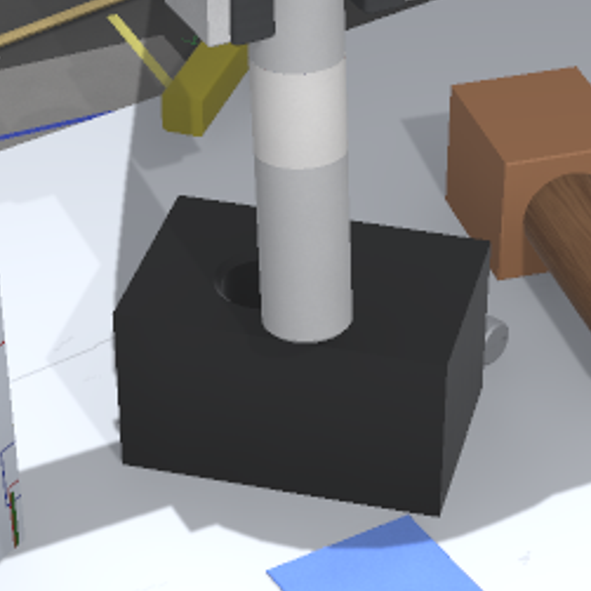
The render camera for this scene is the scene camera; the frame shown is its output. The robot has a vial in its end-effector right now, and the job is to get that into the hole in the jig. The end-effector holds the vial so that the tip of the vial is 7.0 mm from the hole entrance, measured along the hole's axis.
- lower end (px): (307, 322)
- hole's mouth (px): (265, 278)
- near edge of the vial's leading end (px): (307, 342)
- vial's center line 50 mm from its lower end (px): (298, 103)
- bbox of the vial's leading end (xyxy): [266, 302, 347, 342]
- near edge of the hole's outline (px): (265, 304)
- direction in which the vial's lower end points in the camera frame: [0.01, 0.83, 0.56]
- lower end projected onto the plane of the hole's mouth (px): (307, 349)
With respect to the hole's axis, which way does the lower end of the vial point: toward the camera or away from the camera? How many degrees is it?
toward, 5 degrees
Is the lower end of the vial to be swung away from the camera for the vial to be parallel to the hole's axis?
yes
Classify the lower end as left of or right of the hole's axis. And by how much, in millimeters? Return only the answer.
right, 9.0 mm
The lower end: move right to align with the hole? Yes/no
no
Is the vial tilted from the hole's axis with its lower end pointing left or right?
right
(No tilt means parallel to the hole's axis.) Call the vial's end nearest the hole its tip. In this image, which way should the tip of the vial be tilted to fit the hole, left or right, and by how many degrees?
Left, 2 degrees
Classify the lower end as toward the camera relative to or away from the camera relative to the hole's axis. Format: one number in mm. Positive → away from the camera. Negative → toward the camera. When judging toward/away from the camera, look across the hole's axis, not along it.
-26.0
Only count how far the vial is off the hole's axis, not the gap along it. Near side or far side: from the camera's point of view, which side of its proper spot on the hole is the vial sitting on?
Near side
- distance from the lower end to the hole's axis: 27.6 mm
